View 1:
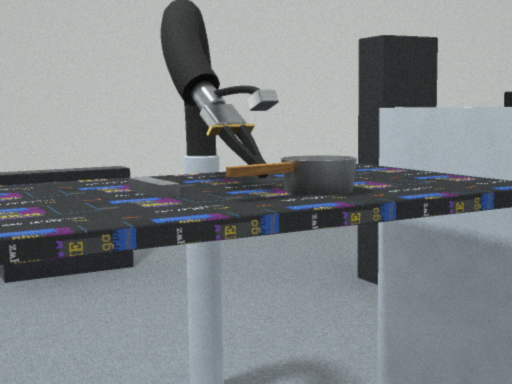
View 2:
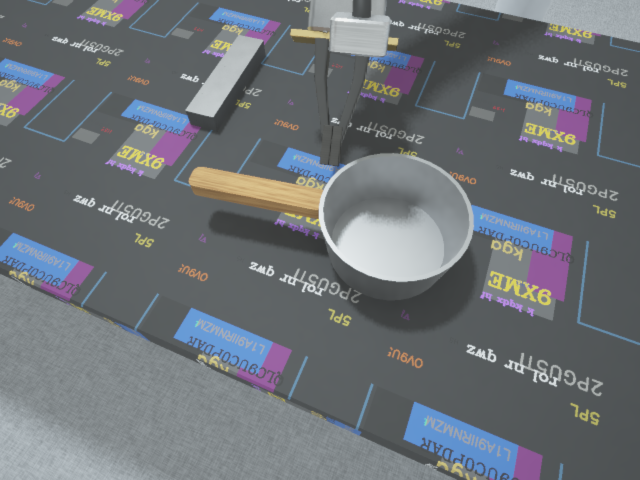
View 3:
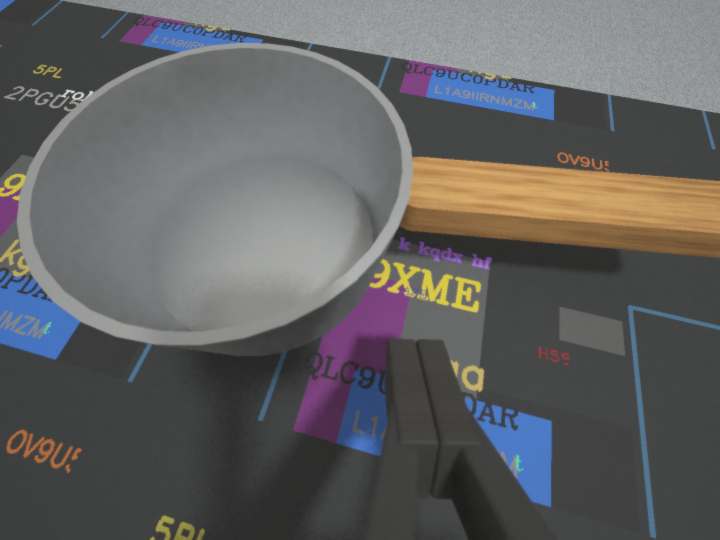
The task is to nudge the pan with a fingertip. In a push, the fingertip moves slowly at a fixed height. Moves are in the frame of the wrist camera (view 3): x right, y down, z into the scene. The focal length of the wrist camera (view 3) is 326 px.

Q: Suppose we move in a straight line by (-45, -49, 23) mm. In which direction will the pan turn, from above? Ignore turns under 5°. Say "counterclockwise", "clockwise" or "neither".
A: neither
